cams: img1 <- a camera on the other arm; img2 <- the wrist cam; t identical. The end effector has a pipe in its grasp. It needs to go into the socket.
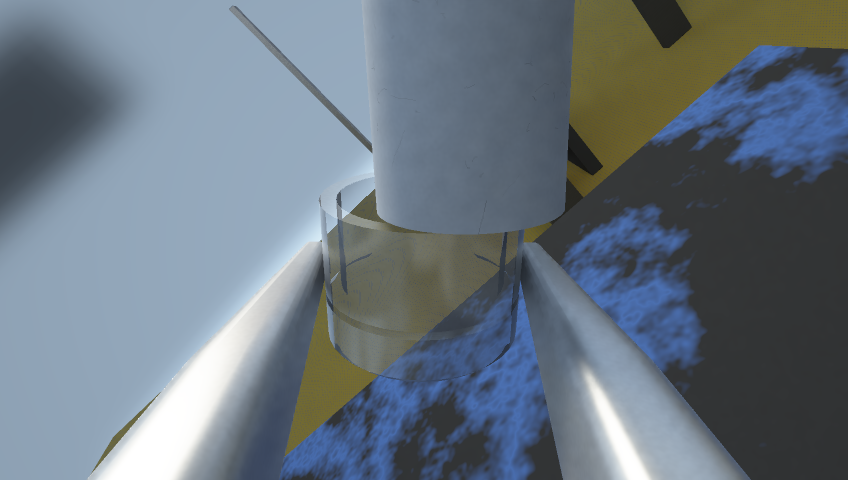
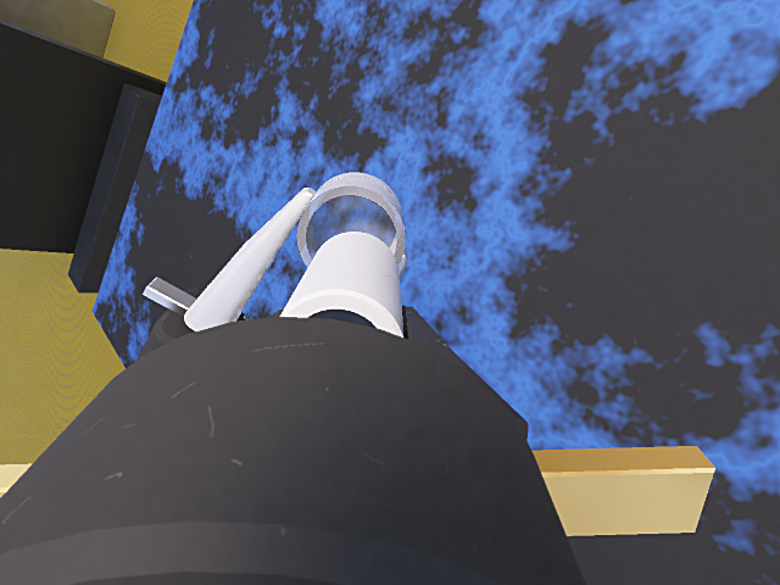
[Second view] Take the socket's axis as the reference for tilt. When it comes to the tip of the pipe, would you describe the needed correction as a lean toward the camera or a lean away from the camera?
Toward
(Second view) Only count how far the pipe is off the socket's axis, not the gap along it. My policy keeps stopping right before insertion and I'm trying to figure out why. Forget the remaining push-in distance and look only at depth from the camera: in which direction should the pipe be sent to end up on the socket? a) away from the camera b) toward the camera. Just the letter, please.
b
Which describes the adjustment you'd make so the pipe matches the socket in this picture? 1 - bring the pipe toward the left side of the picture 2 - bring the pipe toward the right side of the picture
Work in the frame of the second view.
1
